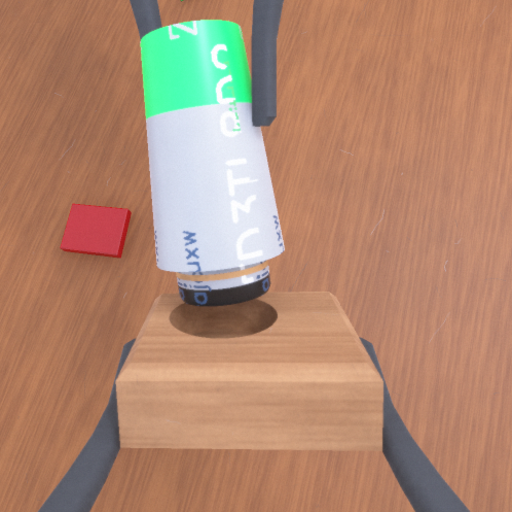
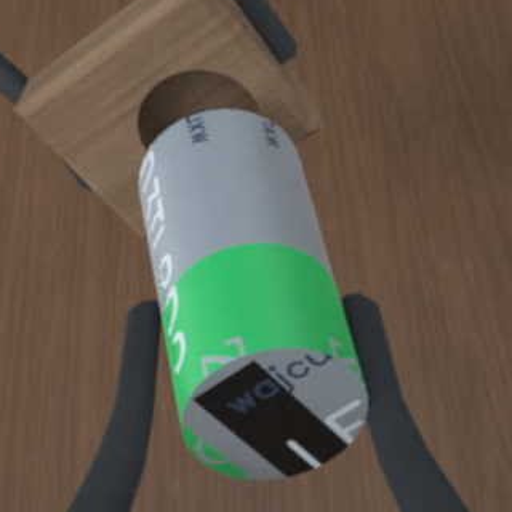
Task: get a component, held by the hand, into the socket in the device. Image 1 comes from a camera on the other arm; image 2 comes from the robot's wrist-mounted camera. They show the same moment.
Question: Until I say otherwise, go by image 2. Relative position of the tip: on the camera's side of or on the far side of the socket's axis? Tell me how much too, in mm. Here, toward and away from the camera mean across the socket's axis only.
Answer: far side, 5 mm
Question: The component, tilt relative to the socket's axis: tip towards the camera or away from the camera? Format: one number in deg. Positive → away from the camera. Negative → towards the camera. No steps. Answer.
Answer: 0
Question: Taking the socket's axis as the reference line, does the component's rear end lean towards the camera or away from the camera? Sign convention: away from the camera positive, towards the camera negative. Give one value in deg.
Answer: 0
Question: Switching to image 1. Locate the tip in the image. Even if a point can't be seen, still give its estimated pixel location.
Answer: (225, 292)
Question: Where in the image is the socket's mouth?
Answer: (223, 314)
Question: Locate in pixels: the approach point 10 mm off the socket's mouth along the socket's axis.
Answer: (221, 273)
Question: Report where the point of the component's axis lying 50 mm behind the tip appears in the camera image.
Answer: (197, 87)
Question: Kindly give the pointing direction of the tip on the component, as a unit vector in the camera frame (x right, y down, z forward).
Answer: [0.14, 0.99, 0.07]
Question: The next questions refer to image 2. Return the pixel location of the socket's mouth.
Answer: (199, 125)
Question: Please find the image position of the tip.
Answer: (214, 154)
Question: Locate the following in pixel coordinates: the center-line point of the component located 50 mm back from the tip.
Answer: (258, 345)
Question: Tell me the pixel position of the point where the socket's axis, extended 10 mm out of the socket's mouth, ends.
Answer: (198, 152)
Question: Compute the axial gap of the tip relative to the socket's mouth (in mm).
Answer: 3 mm
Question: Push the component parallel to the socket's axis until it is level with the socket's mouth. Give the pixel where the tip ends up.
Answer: (214, 145)
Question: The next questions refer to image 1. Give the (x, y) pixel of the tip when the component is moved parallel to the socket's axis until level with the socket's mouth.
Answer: (225, 305)
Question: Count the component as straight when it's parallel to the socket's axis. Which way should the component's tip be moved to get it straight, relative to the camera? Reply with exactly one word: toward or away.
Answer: away
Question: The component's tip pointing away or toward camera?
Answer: toward
